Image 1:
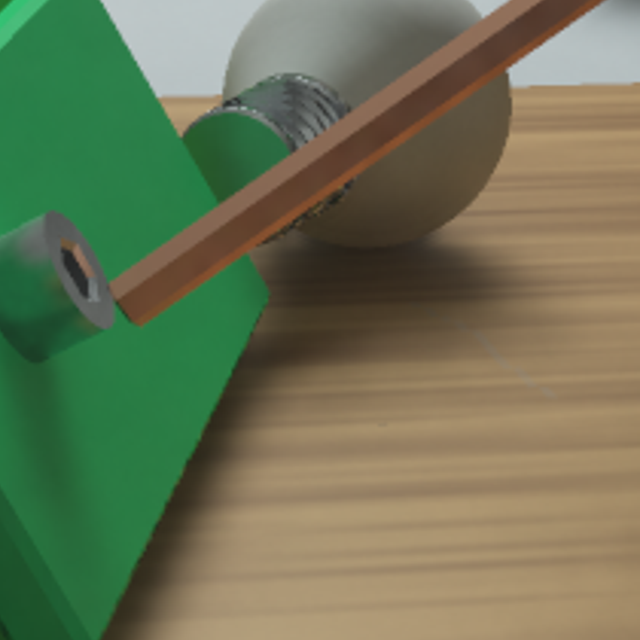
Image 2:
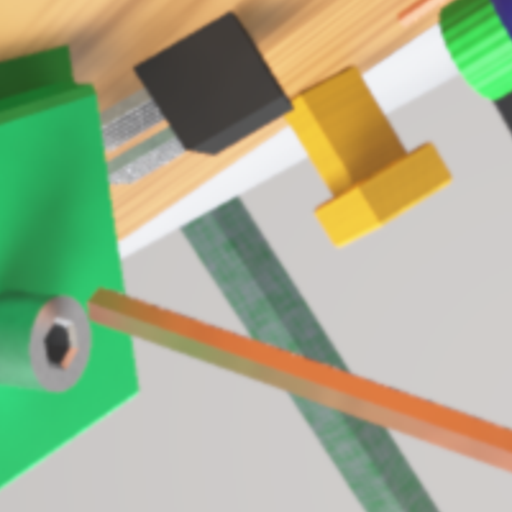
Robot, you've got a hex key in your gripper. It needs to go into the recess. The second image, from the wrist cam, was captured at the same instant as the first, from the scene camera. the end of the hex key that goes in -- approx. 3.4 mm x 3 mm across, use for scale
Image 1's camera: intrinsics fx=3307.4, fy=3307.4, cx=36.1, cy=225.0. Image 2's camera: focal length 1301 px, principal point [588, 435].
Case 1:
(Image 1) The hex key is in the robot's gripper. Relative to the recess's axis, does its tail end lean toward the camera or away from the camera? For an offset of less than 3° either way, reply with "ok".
Away
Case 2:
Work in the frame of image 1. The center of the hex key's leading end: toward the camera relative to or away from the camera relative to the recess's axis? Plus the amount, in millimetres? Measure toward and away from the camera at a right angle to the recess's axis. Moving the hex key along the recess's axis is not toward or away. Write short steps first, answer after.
Image 1: tip at [121, 307], recess at [79, 269]
Image 2: tip at [99, 304], recess at [61, 344]
Let g be the gap along the axis, d the offset away from image 1's camera, and s the offset downward in image 1
s ≈ 3.3 mm
In image 1 it looks 1.3 mm out along the axis: 0.95 g + 0.32 d = 1.3
In image 2 it looks 2.6 mm out along the axis: 0.82 g - 0.56 d - 0.15 s = 2.6
Solving: g = 2.2 mm, d = -2.4 mm
Final answer: Toward, 2.4 mm
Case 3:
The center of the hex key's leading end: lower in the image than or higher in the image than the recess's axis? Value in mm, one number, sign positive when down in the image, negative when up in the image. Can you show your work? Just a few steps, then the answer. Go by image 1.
Tip at [121, 307], recess at [79, 269]
Gap along the axis ≈ 2.2 mm
Pushed straight in, it lands at [92, 322]
Its miss has a component of 52.7 px down in the image
Scale that way ≈ 16.06 px/mm
Offset = 52.7 / 16.06 = 3.3 mm
Final answer: 3.3
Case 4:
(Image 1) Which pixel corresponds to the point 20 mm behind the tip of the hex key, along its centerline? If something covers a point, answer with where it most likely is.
[388, 119]
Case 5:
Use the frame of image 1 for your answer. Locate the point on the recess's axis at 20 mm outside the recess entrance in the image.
[356, 126]
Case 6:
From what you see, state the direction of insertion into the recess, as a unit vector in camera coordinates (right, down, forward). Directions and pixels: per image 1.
[-0.84, 0.44, 0.33]
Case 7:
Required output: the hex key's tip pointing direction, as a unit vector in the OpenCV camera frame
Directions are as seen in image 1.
[-0.80, 0.57, 0.15]
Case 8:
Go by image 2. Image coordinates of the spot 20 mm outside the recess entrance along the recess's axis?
[276, 371]
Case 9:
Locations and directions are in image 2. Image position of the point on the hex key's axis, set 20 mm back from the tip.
[288, 371]
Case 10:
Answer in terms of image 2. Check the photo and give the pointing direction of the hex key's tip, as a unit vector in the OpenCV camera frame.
[-0.89, -0.30, 0.35]
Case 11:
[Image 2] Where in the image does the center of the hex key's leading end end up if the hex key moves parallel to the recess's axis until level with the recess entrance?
[77, 301]
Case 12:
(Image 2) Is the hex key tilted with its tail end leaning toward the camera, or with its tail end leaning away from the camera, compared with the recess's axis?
Toward
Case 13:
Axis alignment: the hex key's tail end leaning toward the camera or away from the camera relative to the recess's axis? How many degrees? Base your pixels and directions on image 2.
Toward, 8°
